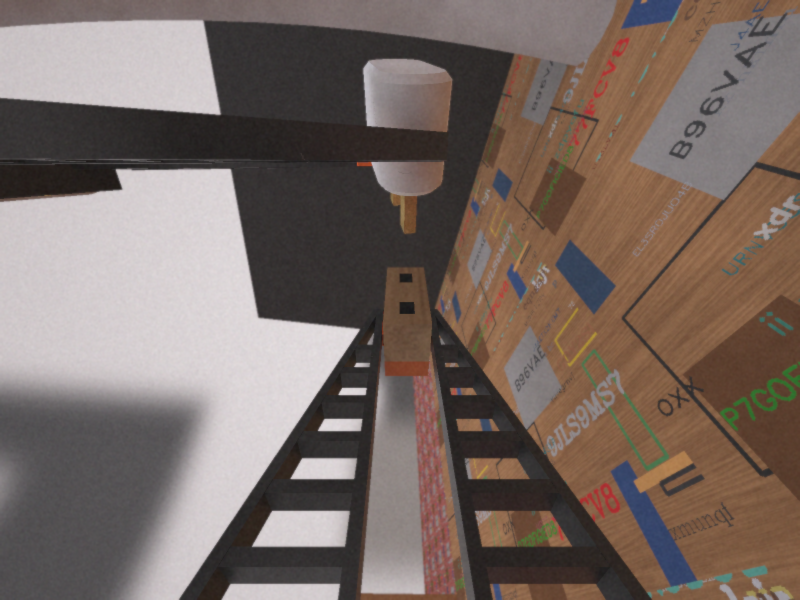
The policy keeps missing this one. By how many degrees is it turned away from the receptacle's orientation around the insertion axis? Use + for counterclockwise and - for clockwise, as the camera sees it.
10.8°
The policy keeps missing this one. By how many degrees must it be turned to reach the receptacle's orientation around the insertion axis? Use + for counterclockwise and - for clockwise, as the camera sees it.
-10.8°
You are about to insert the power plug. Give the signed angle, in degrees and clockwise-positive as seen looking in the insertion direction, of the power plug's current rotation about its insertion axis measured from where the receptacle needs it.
-10.8°
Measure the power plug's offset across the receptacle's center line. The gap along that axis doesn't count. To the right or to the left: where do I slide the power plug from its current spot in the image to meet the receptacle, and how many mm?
To the right, 2.0 mm
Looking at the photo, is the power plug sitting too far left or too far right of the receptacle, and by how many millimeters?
Too far left, 2.0 mm
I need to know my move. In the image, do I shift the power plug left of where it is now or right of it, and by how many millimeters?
Right of it, 2.0 mm
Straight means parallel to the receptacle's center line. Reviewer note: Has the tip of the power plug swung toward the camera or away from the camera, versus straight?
The tip has swung 10.0° away from the camera.
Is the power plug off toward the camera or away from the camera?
away from the camera
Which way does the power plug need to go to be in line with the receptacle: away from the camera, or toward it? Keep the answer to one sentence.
It needs to go toward the camera.
